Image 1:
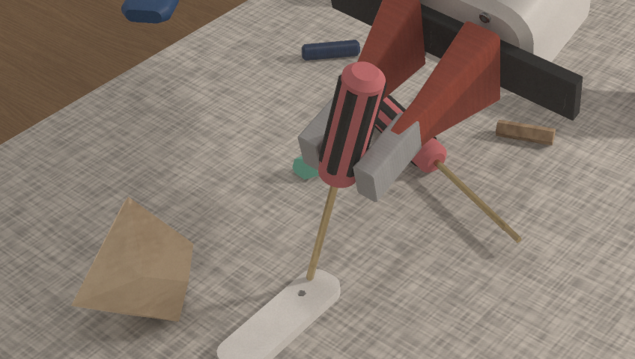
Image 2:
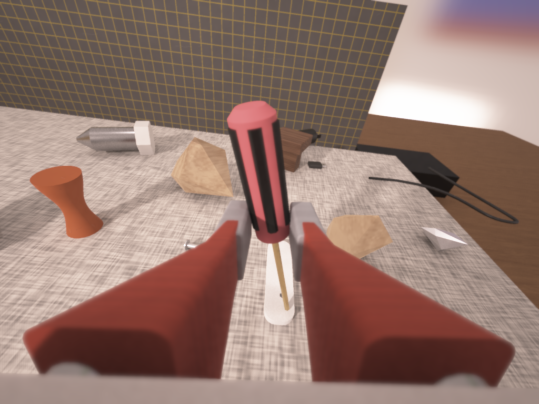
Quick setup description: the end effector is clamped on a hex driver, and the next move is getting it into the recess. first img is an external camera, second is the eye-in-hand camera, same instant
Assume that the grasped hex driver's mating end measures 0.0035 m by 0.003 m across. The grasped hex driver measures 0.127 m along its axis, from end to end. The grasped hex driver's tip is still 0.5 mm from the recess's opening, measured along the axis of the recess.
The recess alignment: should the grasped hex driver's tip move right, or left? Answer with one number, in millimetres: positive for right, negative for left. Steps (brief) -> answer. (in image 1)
Tip at [309, 278], recess at [301, 293]
Gap along the axis ≈ 0.5 mm
Pushed straight in, it lands at [309, 278]
Its miss has a component of 8.7 px right
Scale that way ≈ 2.25 px/mm
Offset = 8.7 / 2.25 = 3.9 mm
=> -3.9
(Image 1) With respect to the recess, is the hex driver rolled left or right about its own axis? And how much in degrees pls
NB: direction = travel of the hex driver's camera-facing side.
Can't tell exactly from this view: probably between 23 degrees left and 20 degrees right. I'd look again from closer, or from another side.
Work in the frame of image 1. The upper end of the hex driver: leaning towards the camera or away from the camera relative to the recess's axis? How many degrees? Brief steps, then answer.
Tip at [309, 278]
50 mm back along its center line: [328, 206]
If it were straight, that would be at [306, 191]
The difference has a component of 12.7 px towards the camera
At about 1.53 px/mm, that's 12.7 / 1.53 = 8.3 mm
Its upper end leans asin(8.3 / 50) = 10° that way, so its tip points away from the camera
=> Towards, 10 degrees
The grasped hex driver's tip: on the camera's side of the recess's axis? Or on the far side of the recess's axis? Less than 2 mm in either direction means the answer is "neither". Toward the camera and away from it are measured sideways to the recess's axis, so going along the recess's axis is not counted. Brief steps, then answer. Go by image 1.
Image 1: tip at [309, 278], recess at [301, 293]
Image 2: tip at [287, 308], recess at [282, 295]
Let g be the gap along the axis, d the offset away from image 1's camera, and s the offset to the right in image 1
s ≈ 3.9 mm
In image 1 it looks 6.5 mm out along the axis: 0.71 g + 0.7 d = 6.5
In image 2 it looks -6.8 mm out along the axis: 0.52 g - 0.48 d - 0.71 s = -6.8
Solving: g = 0.4 mm, d = 8.9 mm
=> Far side
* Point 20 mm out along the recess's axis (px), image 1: [300, 259]
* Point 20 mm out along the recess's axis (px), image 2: [286, 278]
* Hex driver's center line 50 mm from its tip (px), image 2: [278, 259]
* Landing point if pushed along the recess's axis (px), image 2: [287, 308]
